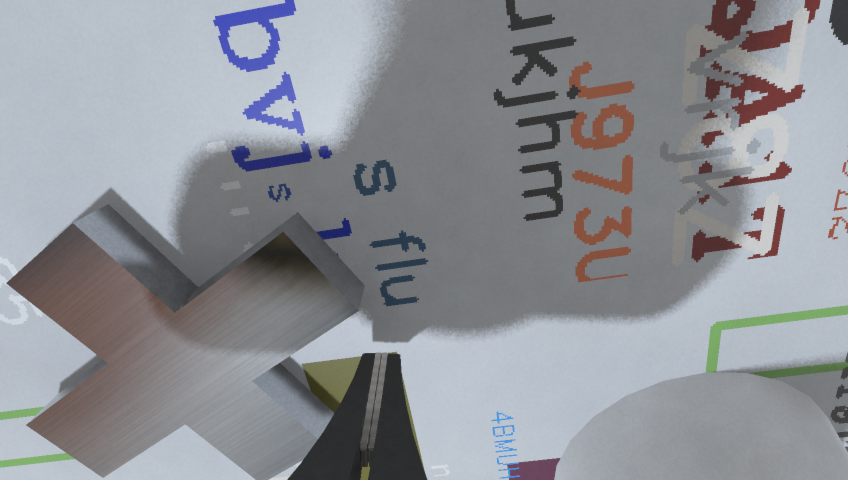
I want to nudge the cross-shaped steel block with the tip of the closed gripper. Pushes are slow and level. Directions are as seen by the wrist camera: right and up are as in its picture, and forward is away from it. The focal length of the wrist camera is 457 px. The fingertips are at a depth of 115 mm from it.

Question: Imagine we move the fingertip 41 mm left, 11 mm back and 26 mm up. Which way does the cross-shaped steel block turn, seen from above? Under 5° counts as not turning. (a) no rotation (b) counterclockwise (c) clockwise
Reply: b

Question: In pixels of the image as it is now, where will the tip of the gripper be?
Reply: (196, 258)

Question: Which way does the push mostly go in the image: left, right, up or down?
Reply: left

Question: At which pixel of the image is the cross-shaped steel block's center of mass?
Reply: (191, 356)

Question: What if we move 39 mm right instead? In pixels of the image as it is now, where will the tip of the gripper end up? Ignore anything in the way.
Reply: (537, 360)
